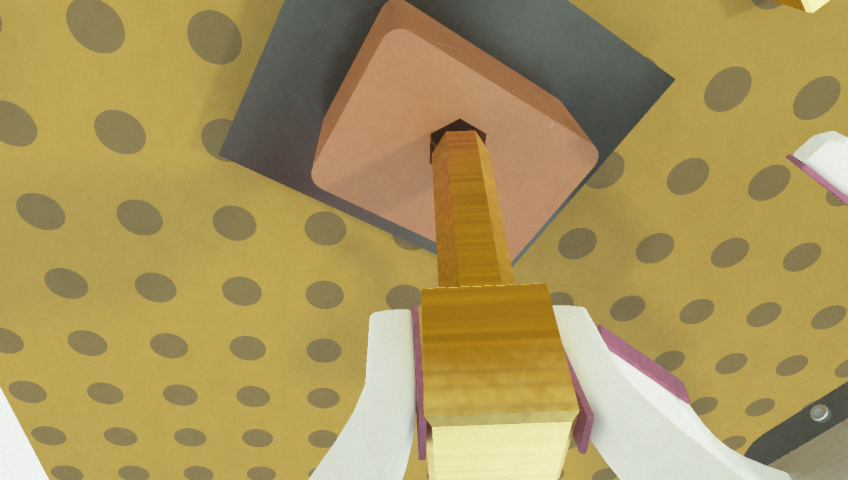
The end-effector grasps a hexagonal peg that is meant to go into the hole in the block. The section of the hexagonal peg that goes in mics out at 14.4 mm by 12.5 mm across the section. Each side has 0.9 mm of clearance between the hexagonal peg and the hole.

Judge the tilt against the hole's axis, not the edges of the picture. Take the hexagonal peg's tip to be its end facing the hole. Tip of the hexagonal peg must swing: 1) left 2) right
1
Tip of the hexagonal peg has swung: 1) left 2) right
2
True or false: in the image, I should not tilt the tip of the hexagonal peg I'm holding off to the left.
False
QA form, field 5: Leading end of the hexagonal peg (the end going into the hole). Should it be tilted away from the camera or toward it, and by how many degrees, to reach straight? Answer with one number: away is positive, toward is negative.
6°
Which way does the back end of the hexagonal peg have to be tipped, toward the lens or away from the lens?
Toward the lens
